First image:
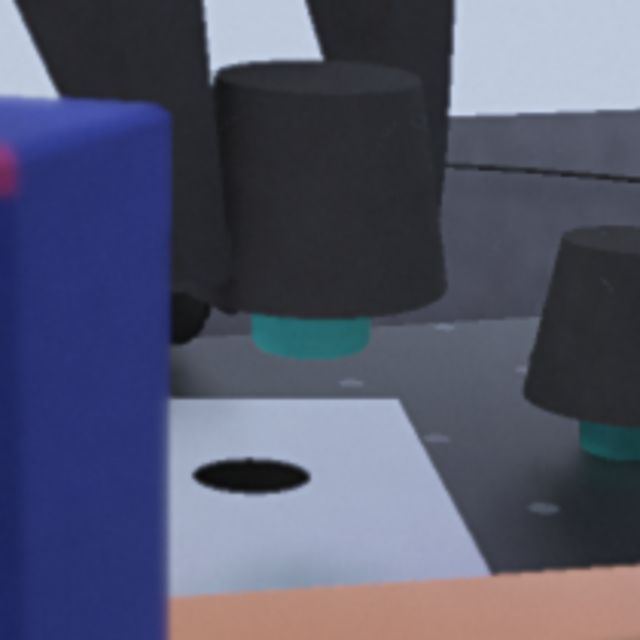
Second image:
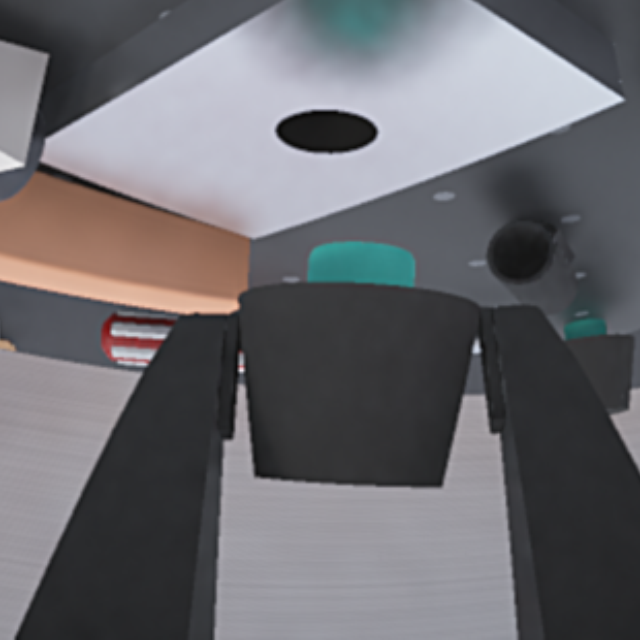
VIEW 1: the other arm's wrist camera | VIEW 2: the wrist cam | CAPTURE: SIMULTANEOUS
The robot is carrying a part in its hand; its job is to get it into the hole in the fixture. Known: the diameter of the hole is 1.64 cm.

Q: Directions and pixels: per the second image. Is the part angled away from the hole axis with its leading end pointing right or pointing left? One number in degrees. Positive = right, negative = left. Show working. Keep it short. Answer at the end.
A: Leading end at (362, 255)
30 mm back along its center line: (350, 448)
If it were straight, that would be at (362, 447)
The difference has a component of 11.9 px left
At about 7.13 px/mm, that's 11.9 / 7.13 = 1.7 mm
Its back end leans asin(1.7 / 30) = 3° that way, so its leading end points right
So: +3
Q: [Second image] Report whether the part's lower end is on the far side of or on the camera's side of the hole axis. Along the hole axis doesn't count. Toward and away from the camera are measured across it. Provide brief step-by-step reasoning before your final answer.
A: The second image: leading end at (362, 255), hole at (326, 132)
The first image: leading end at (310, 342), hole at (251, 475)
Let g be the gap along the axis, d the offset away from the second image's camera, and s the offset to the right in the second image
s ≈ 5.6 mm
In the second image it looks 19.1 mm out along the axis: 0.9 g + 0.44 d - 0.01 s = 19.1
In the first image it looks 7.5 mm across the axis (right is positive): 0.76 d + 0.66 s = 7.5
Solving: g = 18.8 mm, d = 5.0 mm
So: far side
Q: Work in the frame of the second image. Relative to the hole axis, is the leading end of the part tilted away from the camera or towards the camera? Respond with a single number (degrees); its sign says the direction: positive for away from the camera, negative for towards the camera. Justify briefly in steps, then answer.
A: If it were straight, the part would be seen about 72° from end-on
It's seen about 75° from end-on
Its back end leans 75 - 72 = 3° away from the camera, so its leading end points towards the camera
So: -3
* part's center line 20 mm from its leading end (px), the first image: (314, 196)
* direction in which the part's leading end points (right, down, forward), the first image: [-0.04, 0.93, 0.36]
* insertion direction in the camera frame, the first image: [-0.04, 0.96, 0.29]
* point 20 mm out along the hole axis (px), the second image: (324, 252)
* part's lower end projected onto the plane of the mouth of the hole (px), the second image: (361, 146)
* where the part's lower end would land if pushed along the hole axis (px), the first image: (306, 474)
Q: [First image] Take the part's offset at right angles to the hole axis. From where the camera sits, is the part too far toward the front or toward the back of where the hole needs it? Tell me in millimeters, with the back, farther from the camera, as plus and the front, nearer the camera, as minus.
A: +1.0 mm
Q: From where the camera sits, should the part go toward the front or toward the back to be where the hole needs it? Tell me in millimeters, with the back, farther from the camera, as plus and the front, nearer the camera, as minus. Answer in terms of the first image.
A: -1.0 mm
